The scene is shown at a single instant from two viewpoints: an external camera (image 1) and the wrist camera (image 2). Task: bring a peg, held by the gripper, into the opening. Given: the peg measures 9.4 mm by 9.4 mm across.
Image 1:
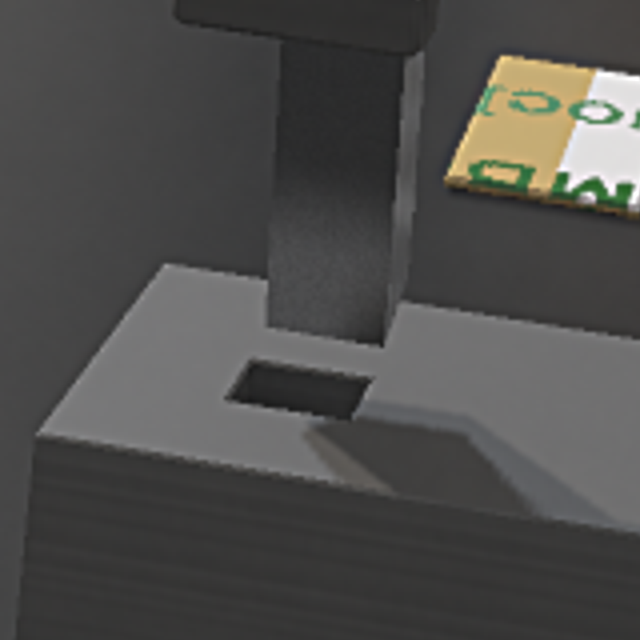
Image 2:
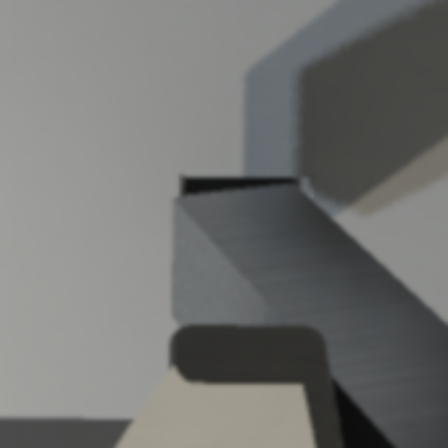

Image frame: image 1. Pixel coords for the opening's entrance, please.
[300, 389]
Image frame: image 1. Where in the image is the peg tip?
[337, 301]
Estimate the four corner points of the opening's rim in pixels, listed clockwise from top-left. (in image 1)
[252, 359], [371, 379], [349, 419], [227, 399]
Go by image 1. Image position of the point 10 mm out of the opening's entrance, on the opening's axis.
[313, 266]
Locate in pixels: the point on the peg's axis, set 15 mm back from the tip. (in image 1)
[347, 143]
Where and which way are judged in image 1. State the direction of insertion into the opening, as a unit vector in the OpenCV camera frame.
[-0.11, 0.98, 0.18]
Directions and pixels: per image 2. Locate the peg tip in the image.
[232, 250]
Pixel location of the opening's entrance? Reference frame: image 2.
[244, 235]
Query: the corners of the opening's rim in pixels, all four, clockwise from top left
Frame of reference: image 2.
[183, 177], [309, 178], [304, 292], [182, 291]
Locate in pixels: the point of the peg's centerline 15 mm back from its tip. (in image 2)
[311, 336]
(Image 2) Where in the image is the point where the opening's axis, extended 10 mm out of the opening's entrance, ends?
[249, 291]
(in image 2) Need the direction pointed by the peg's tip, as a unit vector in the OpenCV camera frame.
[-0.31, -0.41, 0.86]
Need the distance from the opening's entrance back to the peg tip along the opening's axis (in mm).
7.1 mm
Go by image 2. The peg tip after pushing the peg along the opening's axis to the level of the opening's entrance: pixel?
[230, 212]
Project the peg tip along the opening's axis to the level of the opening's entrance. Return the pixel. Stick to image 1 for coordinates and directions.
[327, 388]
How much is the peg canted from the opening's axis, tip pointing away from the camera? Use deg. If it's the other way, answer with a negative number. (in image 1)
18
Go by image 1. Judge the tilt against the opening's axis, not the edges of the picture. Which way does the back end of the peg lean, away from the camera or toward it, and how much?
Toward the camera, 18 degrees.
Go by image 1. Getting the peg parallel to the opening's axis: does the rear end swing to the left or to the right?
Right
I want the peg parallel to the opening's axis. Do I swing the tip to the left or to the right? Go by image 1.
Left
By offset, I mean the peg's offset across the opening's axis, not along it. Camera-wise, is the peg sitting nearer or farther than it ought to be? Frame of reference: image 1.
farther
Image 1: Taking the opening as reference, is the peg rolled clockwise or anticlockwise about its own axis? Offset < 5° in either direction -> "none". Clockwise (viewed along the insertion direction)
none
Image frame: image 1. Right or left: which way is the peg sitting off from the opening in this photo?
right
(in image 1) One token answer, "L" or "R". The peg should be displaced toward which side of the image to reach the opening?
L
